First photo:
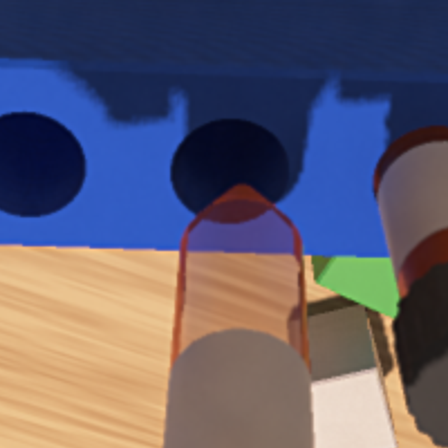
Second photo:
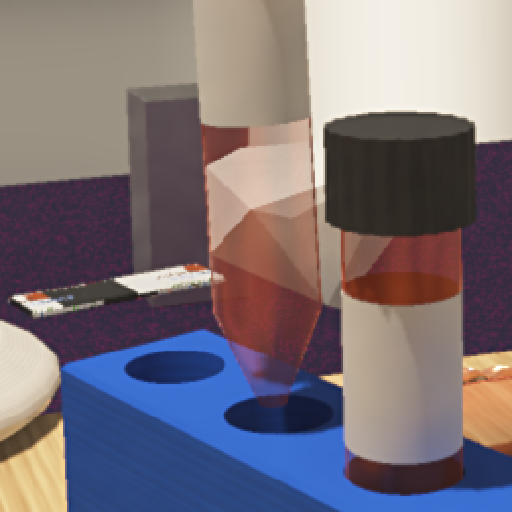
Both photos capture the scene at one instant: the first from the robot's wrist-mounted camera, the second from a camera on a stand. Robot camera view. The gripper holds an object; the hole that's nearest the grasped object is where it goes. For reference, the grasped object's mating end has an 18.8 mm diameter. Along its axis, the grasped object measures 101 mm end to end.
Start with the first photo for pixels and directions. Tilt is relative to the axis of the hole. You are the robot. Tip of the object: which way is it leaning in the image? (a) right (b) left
a
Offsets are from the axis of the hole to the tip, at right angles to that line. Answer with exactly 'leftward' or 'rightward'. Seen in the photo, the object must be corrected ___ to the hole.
leftward
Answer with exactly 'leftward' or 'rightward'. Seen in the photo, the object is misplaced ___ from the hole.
rightward
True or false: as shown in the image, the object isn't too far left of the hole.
True
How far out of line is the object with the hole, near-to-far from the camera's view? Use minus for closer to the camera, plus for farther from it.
+3.0 mm
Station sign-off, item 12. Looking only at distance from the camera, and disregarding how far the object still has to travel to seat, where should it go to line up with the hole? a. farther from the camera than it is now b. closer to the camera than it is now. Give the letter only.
b
